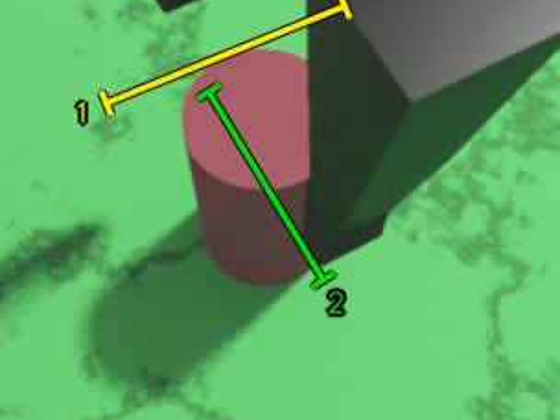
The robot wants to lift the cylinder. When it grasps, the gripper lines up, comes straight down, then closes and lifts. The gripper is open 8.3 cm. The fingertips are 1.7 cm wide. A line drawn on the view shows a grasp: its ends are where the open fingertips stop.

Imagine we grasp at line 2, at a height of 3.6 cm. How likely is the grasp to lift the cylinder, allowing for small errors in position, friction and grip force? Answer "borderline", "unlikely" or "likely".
likely
